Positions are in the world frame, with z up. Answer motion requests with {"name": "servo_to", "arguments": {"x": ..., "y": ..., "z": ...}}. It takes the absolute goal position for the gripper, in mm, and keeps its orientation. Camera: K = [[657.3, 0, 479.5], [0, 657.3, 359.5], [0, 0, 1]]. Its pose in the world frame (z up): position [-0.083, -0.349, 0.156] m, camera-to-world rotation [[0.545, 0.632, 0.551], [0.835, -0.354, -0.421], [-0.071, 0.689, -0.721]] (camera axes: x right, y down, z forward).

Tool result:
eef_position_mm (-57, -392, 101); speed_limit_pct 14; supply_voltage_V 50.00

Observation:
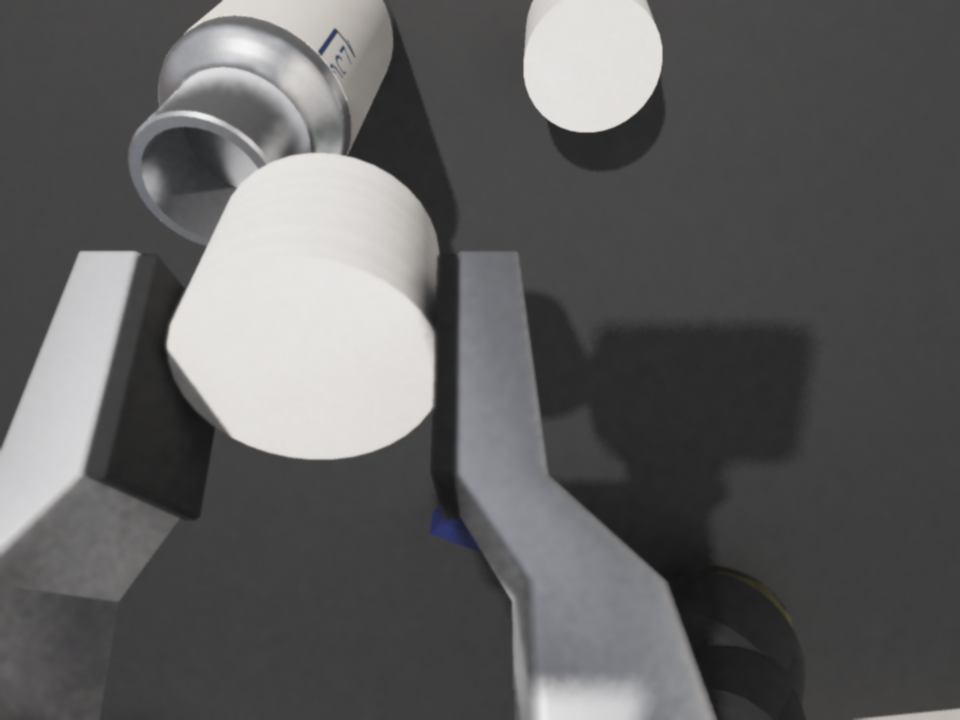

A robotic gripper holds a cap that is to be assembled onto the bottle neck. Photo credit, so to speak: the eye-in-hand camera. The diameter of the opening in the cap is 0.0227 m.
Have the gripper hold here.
{"name": "servo_to", "arguments": {"x": -57, "y": -392, "z": 101}}

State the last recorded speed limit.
14%

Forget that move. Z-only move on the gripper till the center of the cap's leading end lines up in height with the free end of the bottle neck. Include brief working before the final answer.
Now at (-57, -392, 101)
Move by (0, 0, -16)
x: -57 + 0 = -57
y: -392 + 0 = -392
z: 101 - 16 = 85
So: {"name": "servo_to", "arguments": {"x": -57, "y": -392, "z": 85}}
